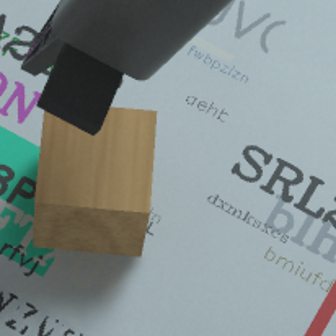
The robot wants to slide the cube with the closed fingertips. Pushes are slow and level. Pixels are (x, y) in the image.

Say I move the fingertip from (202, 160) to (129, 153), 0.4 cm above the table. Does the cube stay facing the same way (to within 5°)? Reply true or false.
false
